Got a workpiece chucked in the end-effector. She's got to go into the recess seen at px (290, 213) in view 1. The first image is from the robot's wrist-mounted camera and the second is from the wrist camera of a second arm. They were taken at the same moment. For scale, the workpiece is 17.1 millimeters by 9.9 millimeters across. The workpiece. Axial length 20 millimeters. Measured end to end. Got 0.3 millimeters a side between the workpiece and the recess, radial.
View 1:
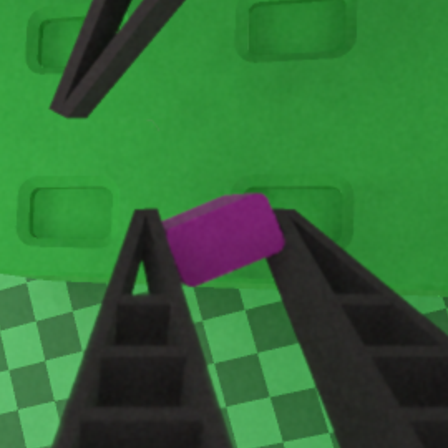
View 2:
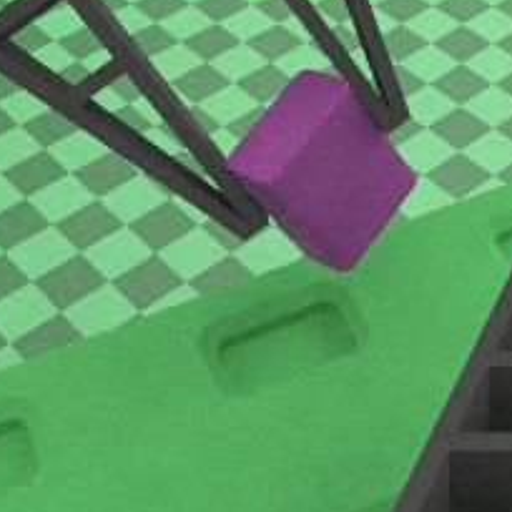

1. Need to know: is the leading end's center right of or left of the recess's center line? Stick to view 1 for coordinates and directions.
left
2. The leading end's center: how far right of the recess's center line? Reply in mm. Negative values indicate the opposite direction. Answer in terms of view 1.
-14.8
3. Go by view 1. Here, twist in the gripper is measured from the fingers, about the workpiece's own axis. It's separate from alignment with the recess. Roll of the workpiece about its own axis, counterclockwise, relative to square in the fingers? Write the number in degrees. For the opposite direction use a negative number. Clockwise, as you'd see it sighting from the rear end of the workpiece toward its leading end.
23
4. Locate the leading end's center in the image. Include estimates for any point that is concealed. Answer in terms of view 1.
(197, 236)
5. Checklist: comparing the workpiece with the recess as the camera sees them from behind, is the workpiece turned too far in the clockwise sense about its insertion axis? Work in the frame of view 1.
No
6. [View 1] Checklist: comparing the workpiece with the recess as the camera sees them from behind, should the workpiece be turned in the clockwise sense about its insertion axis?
Yes
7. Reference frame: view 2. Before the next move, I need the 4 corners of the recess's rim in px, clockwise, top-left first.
(209, 333), (331, 287), (360, 340), (235, 390)
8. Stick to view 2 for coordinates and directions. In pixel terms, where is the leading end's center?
(361, 216)
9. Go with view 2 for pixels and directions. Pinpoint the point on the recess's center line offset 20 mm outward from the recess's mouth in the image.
(266, 238)
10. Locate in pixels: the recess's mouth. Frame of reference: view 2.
(285, 337)
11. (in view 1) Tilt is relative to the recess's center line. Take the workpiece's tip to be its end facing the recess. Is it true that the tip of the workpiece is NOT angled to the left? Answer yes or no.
no
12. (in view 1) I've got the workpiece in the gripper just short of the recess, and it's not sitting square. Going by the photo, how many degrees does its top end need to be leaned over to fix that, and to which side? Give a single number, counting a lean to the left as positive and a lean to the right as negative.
22°
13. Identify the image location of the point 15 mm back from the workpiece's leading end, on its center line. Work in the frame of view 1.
(217, 239)
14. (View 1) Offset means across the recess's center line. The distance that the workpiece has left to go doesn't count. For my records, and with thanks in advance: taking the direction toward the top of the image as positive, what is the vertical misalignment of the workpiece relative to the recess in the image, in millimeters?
-4.7 mm
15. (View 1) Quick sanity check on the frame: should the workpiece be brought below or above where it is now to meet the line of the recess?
Above
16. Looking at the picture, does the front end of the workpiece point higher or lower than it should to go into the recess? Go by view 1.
higher
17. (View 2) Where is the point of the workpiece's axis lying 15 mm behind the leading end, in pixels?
(306, 149)
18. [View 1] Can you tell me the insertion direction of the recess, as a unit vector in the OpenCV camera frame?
[0.38, 0.11, 0.92]
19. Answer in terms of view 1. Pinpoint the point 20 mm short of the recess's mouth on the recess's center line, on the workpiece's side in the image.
(278, 198)
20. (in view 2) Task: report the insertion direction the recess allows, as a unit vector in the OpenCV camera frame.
[-0.01, 0.70, 0.71]
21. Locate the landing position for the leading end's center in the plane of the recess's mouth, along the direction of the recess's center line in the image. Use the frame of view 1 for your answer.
(209, 242)
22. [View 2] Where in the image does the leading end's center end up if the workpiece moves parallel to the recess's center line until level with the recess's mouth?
(366, 272)
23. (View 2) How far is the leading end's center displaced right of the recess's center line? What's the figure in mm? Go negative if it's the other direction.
12.5
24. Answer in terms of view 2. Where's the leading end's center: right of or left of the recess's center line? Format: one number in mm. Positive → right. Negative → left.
12.5
